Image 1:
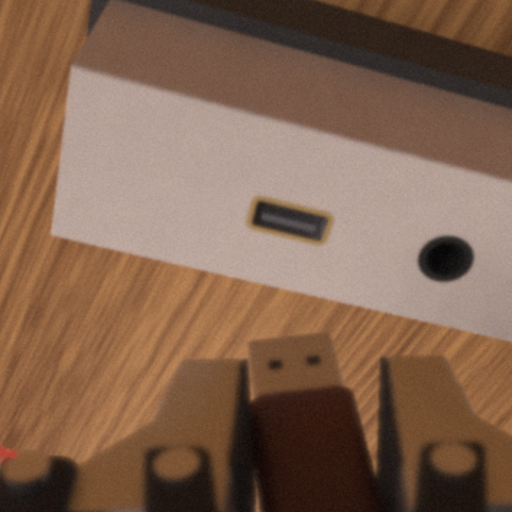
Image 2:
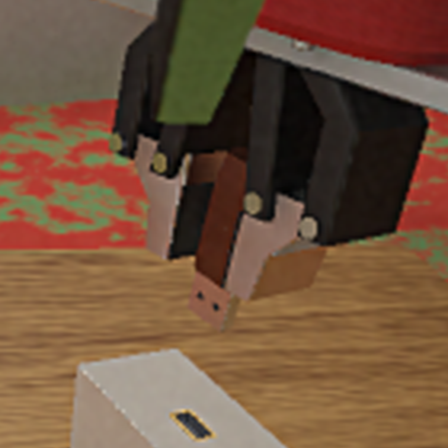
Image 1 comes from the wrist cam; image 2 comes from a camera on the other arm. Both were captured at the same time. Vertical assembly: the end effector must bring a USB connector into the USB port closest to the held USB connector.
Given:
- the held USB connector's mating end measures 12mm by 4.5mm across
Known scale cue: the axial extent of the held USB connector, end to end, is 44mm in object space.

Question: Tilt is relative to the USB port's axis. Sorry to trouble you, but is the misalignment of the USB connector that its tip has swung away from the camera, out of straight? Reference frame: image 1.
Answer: No
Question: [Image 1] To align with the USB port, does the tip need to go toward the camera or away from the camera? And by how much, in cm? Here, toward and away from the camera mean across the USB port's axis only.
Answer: Toward, 0.10 cm
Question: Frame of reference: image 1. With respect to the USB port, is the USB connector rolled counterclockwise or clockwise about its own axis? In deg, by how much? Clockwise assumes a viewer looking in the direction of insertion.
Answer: Counterclockwise, 16°
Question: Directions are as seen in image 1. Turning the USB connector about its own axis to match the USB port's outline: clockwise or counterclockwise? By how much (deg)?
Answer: Clockwise, 16°
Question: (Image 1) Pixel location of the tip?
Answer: (289, 346)
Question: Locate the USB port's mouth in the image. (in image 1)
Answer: (289, 221)
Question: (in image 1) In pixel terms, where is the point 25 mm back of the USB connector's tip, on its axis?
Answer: (315, 483)
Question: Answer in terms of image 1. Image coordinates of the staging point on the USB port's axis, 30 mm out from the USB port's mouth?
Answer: (281, 331)
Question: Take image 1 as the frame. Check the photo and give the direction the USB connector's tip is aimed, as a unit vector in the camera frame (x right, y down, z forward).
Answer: [-0.17, -0.62, 0.77]
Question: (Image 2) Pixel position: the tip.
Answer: (209, 318)
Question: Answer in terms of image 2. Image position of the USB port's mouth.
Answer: (192, 425)
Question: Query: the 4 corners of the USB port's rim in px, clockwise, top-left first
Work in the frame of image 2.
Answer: (171, 414), (188, 411), (213, 435), (196, 439)
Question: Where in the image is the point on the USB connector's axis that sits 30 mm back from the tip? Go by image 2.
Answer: (238, 212)
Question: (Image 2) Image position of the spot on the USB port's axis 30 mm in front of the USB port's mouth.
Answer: (207, 322)
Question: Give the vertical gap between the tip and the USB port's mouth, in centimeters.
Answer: 3.21 cm
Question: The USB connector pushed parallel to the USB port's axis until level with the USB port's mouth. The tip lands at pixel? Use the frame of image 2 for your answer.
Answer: (192, 428)
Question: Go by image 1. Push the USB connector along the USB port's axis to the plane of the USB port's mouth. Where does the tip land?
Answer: (296, 226)
